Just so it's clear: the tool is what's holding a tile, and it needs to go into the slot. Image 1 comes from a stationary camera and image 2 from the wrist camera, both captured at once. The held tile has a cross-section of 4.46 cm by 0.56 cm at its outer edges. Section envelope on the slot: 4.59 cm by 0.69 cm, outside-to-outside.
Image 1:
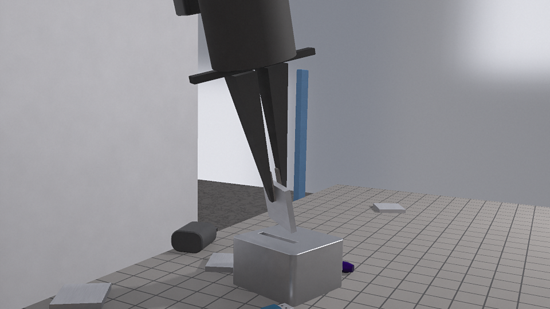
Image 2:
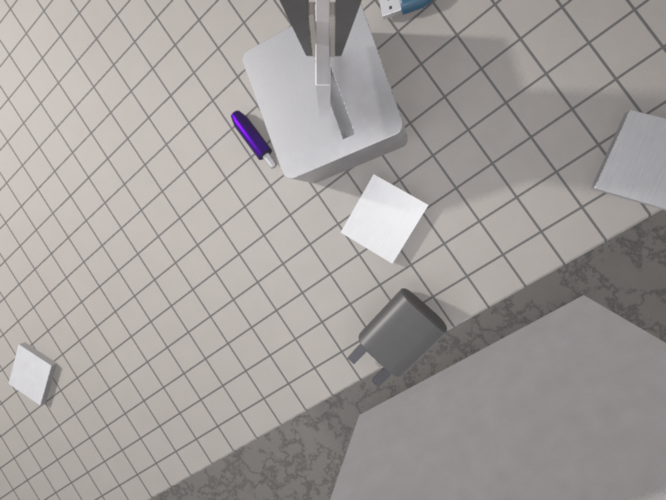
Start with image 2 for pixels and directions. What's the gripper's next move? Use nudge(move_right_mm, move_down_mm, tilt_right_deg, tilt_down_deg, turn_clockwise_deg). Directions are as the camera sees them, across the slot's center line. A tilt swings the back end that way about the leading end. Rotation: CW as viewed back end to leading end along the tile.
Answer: nudge(1.5, 5.9, -15, 7, -20)
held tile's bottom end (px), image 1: [282, 224]
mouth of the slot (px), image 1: [277, 237]
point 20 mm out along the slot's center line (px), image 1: [278, 216]
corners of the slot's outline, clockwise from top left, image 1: [257, 233], [262, 231], [298, 241], [293, 243]
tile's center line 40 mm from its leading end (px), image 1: [275, 184]
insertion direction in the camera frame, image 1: [-0.02, 0.99, 0.12]
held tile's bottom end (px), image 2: [325, 77]
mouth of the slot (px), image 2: [334, 96]
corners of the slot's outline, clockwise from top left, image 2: [315, 60], [326, 54], [354, 133], [343, 138]
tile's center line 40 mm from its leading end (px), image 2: [322, 31]
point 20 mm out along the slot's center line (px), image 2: [324, 85]
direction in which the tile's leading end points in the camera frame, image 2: [0.00, 0.00, 1.00]
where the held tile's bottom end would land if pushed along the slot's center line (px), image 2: [332, 85]
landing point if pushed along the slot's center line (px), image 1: [282, 238]
